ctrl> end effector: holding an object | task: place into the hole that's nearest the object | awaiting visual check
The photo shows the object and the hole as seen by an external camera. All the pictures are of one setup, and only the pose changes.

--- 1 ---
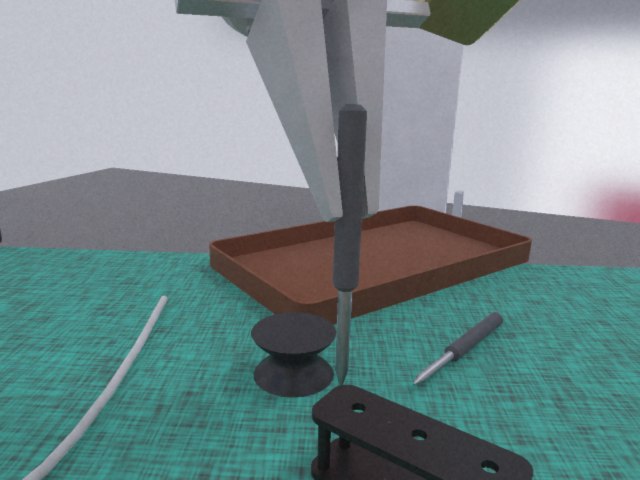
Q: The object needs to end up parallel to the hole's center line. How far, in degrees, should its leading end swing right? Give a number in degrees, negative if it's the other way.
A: 0

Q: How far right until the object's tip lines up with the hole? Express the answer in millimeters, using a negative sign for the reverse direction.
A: 7.0

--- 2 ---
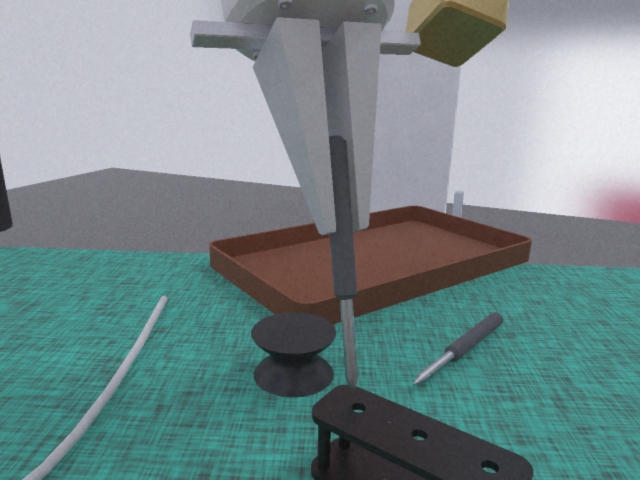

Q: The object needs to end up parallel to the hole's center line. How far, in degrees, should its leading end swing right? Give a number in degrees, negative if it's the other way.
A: -7

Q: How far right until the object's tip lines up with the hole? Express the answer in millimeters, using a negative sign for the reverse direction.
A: 2.3

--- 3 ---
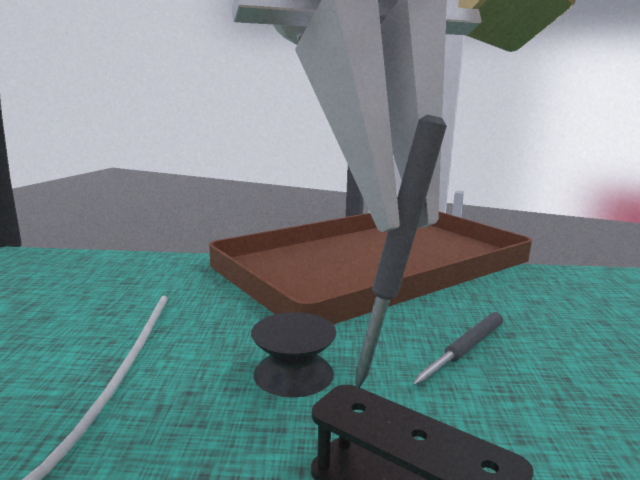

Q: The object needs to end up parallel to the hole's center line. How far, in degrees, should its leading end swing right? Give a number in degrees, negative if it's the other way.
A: 11

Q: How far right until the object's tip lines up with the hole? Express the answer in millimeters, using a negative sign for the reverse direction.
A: 1.0

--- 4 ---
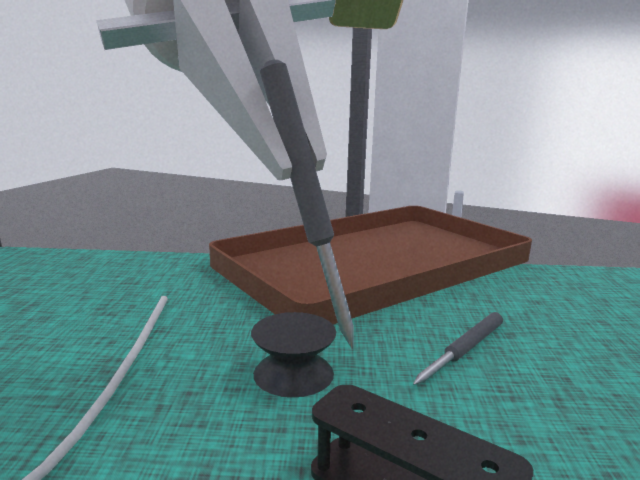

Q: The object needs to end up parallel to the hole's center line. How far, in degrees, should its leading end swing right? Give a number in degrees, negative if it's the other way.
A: -18

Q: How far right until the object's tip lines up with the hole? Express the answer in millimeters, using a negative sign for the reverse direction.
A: 3.3
